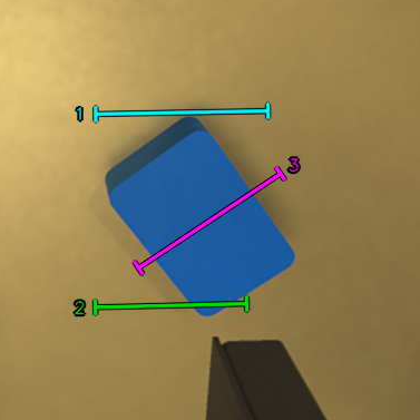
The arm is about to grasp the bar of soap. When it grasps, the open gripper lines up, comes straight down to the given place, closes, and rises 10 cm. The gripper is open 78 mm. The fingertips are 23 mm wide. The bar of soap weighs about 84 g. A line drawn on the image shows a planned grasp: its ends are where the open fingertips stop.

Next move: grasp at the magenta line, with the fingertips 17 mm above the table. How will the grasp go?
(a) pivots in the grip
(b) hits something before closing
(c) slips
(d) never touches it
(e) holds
e
